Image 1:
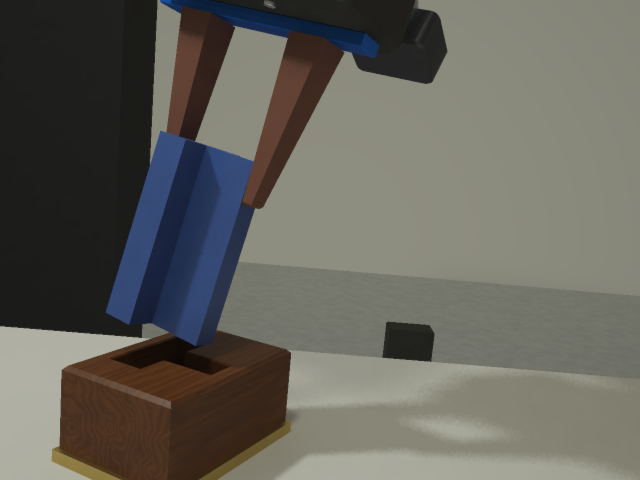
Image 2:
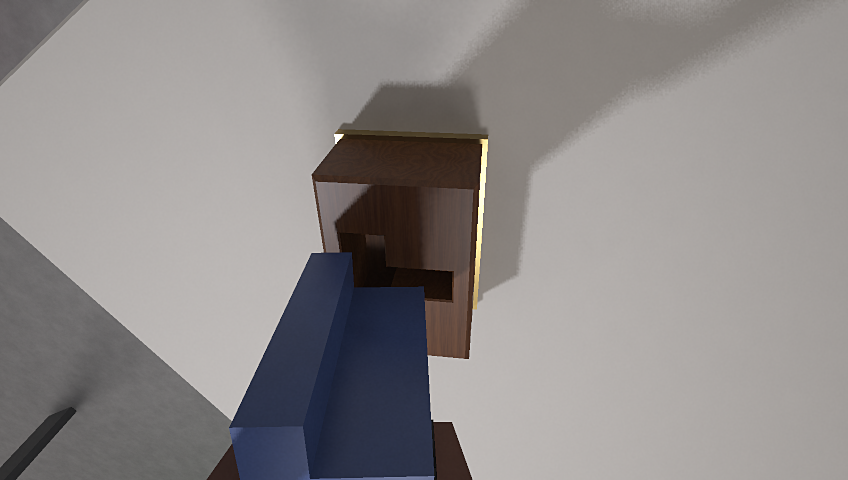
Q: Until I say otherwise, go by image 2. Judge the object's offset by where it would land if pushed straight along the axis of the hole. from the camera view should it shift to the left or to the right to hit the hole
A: to the right

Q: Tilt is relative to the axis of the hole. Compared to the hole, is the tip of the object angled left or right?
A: Left.

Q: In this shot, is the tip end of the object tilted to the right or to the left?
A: It's tilted to the left.

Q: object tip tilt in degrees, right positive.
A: -6

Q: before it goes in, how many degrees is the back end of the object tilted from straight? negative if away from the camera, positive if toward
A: +12°

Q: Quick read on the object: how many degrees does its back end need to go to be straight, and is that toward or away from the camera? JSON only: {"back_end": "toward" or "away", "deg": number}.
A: {"back_end": "away", "deg": 12}

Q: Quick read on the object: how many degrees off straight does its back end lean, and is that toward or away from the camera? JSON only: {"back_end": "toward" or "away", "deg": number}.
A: {"back_end": "toward", "deg": 12}
